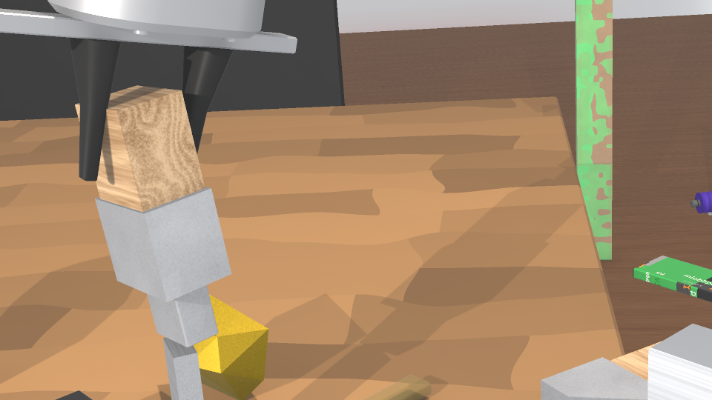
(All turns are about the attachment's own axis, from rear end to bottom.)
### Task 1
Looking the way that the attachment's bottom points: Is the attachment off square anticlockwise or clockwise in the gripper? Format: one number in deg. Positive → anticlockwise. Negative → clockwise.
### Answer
-5
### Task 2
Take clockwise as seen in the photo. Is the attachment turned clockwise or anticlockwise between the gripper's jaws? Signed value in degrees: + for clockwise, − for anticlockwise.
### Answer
+5
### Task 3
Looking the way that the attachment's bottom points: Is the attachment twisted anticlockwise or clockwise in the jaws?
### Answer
Clockwise
